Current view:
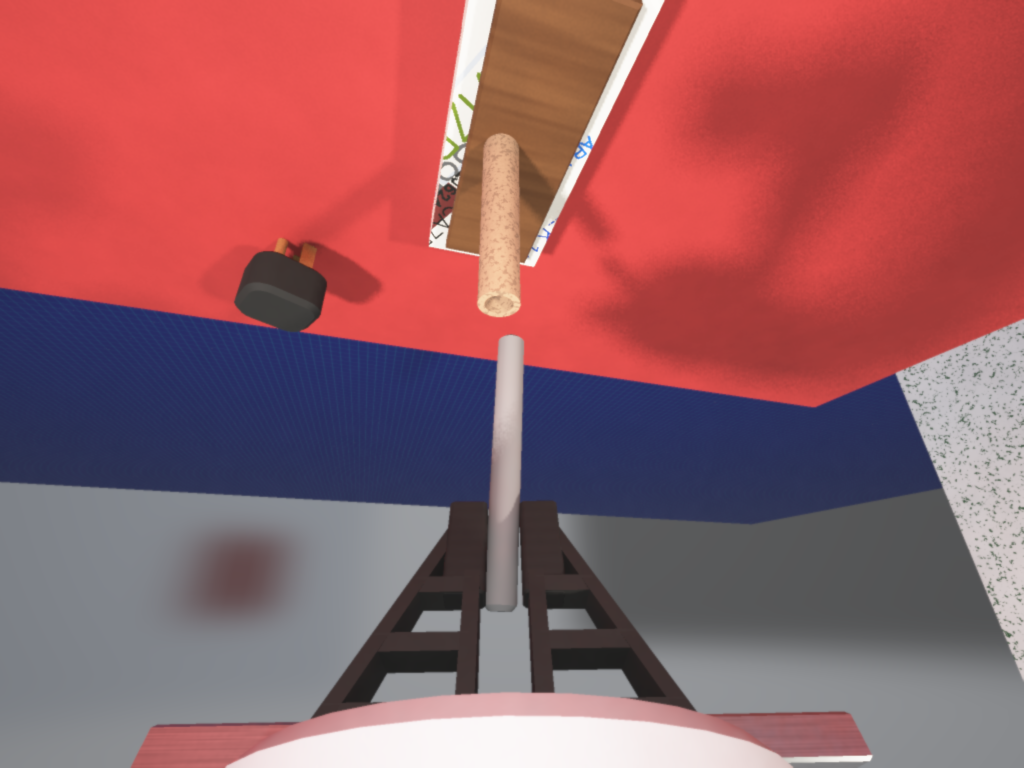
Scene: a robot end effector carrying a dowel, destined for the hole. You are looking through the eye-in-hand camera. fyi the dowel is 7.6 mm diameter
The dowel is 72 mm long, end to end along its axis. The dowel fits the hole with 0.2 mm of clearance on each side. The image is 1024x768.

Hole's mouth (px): [498, 304]
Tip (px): [511, 339]
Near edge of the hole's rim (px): [498, 295]
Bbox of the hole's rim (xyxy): [484, 295, 513, 312]
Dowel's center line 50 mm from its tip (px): [504, 509]
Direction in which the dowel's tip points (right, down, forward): [0.04, -0.88, 0.48]
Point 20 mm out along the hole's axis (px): [498, 369]
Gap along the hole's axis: 3.0 mm
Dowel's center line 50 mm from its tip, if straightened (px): [511, 511]
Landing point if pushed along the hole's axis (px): [511, 330]
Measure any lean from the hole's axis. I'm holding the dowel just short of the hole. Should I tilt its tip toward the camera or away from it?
Toward the camera.
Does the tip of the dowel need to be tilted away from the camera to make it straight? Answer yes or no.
no
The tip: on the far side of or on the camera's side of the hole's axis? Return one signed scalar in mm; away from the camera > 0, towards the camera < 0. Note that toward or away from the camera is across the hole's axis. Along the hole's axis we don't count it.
+13.1
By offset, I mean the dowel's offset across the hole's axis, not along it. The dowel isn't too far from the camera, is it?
Yes, it is.
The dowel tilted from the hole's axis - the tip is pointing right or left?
Right
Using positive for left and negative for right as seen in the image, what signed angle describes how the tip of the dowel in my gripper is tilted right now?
-2°
